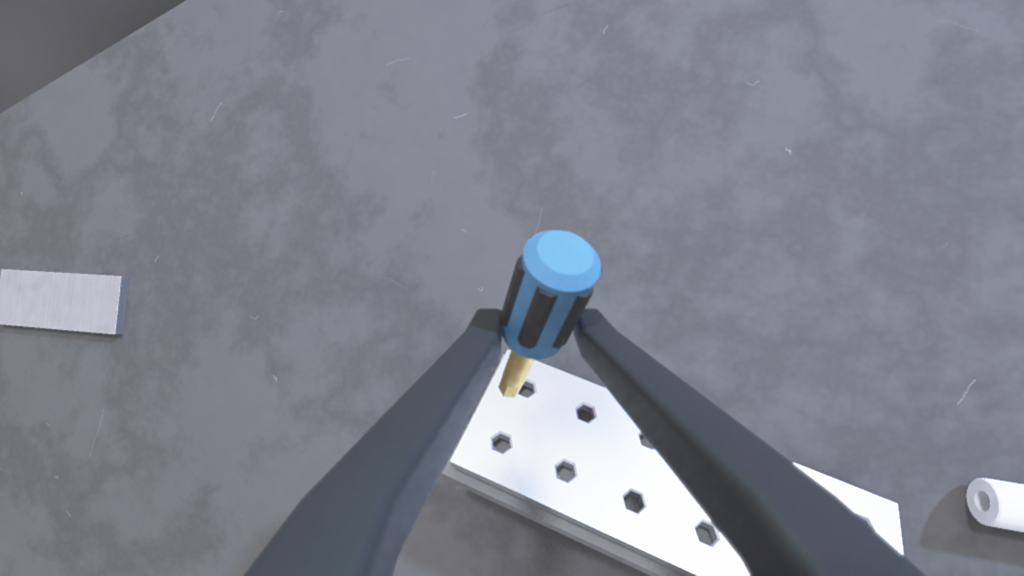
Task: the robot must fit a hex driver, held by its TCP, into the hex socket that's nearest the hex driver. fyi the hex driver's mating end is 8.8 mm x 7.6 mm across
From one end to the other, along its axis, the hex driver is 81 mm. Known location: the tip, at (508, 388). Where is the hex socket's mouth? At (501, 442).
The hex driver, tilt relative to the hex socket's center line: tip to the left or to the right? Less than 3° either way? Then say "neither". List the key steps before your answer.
Tip at (508, 388)
50 mm back along its center line: (538, 318)
If it were straight, that would be at (519, 310)
The difference has a component of 19.7 px to the right
At about 3.25 px/mm, that's 19.7 / 3.25 = 6.1 mm
Its rear end leans asin(6.1 / 50) = 7° that way, so its tip points to the left
=> left

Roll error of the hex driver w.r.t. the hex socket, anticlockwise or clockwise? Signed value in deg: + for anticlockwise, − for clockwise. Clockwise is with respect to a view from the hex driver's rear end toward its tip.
23

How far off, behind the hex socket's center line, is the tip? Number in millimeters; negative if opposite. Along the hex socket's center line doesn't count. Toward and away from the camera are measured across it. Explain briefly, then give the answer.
Tip at (508, 388), hex socket at (501, 442)
Gap along the axis ≈ 40.1 mm
Pushed straight in, it lands at (503, 431)
Its miss has a component of 10.6 px away from the viewer
Scale that way ≈ 2.14 px/mm
Offset = 10.6 / 2.14 = 5.0 mm
=> 5.0

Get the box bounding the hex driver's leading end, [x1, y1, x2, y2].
[499, 380, 517, 397]

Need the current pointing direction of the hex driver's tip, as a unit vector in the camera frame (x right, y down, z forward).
[-0.19, 0.60, 0.78]

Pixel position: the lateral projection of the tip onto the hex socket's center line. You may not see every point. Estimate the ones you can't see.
(507, 400)

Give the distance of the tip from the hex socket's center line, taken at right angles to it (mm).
4.9
